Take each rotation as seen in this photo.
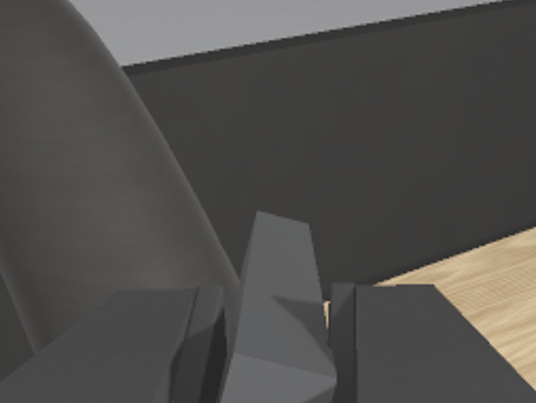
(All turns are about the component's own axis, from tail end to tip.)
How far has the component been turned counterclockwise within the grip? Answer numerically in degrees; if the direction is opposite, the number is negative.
-16
